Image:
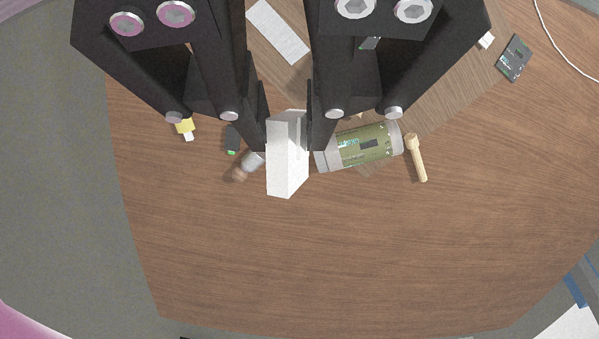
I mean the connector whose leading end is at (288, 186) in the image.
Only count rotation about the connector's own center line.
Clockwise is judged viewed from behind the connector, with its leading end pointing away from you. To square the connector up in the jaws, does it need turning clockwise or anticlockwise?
anticlockwise
